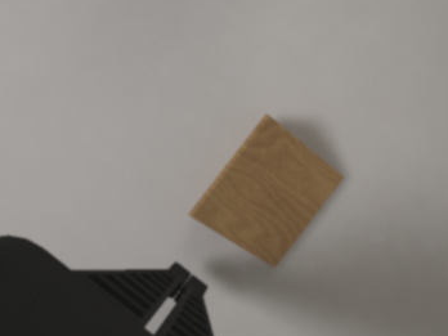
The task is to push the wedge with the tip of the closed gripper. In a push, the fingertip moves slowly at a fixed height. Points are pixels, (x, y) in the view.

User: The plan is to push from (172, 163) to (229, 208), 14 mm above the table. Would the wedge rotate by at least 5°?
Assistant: Yes

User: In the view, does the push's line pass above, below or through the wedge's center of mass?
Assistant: Below it

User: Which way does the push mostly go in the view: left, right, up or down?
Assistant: right
